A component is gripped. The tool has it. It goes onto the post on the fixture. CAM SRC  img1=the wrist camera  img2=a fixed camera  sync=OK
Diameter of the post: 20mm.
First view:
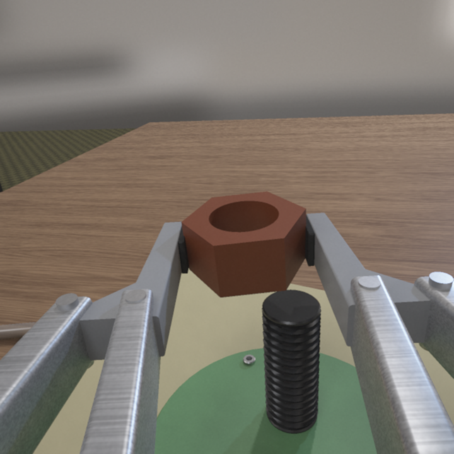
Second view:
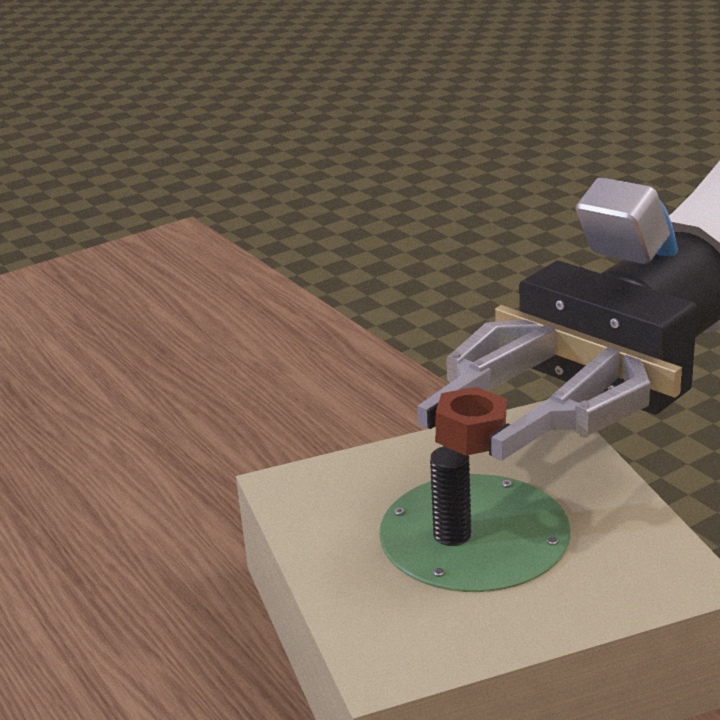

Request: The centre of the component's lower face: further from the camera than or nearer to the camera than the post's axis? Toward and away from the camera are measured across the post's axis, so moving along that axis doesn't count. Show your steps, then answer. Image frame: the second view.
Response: The second view: leading end at [470, 435], post at [449, 455]
The first view: leading end at [247, 263], post at [291, 304]
Let g be the gap along the axis, d the offset away from the second view's camera, and s the offset to the right in the second view
s ≈ 10.6 mm
In the second view it looks 9.2 mm out along the axis: 0.83 g + 0.56 d - 0.01 s = 9.2
In the first view it looks 12.3 mm out along the axis: 0.81 g - 0.38 d - 0.44 s = 12.3
Solving: g = 17.0 mm, d = -8.5 mm
So: nearer
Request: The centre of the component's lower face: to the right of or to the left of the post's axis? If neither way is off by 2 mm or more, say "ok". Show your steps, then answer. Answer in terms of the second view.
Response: Leading end at [470, 435], post at [449, 455]
Gap along the axis ≈ 16.7 mm
Pushed straight on, it lands at [471, 464]
Its miss has a component of 21.5 px to the right
Scale that way ≈ 2.03 px/mm
Offset = 21.5 / 2.03 = 10.6 mm
So: right
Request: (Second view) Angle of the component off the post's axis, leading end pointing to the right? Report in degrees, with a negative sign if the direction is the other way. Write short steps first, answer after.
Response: Leading end at [470, 435]
10 mm back along its center line: [471, 418]
If it were straight, that would be at [470, 418]
The difference has a component of 1.2 px to the right
At about 2.09 px/mm, that's 1.2 / 2.09 = 0.6 mm
Its rear end leans asin(0.6 / 10) = 3° that way, so its leading end points to the left
So: -3
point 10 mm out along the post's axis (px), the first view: [291, 278]
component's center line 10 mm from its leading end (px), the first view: [245, 236]
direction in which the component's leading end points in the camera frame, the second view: [0.00, 0.88, 0.48]
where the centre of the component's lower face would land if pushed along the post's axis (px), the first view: [250, 308]
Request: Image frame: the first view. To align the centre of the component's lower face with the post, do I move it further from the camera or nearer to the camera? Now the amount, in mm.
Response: 1.5 mm further
